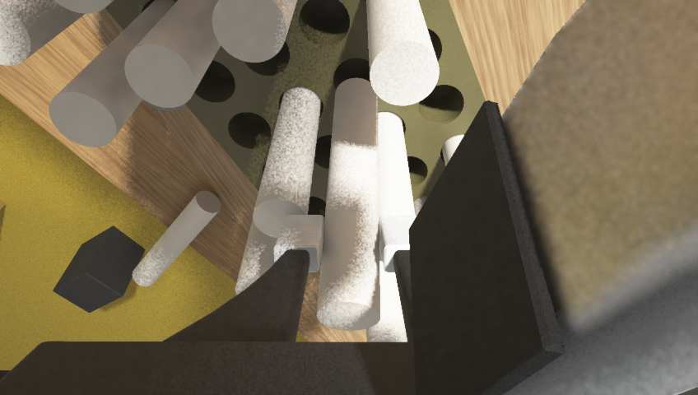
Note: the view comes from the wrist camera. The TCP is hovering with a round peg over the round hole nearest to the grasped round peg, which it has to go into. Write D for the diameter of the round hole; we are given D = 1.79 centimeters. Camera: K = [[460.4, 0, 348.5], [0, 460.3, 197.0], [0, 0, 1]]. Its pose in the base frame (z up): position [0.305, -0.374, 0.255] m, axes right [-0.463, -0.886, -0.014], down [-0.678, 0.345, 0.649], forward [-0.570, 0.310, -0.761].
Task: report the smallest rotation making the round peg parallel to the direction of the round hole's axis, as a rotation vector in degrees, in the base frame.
[5, 8, 0]
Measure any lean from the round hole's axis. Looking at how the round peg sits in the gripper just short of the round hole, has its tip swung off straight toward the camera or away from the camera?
Its tip has swung 9° toward the camera.
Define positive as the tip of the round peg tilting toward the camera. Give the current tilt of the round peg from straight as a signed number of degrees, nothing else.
9
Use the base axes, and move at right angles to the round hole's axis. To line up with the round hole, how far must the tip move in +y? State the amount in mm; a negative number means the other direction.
0
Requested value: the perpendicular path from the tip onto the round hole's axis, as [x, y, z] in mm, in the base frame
[0.9, -0.5, 0.0]
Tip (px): (356, 95)
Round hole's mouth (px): (356, 80)
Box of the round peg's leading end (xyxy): [335, 77, 377, 112]
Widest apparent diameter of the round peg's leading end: 42 px
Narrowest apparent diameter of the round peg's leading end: 34 px
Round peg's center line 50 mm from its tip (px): (352, 200)
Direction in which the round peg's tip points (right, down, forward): [0.03, -0.76, 0.64]
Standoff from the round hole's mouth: 10 mm
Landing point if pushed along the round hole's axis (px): (356, 82)
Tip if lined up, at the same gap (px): (356, 93)
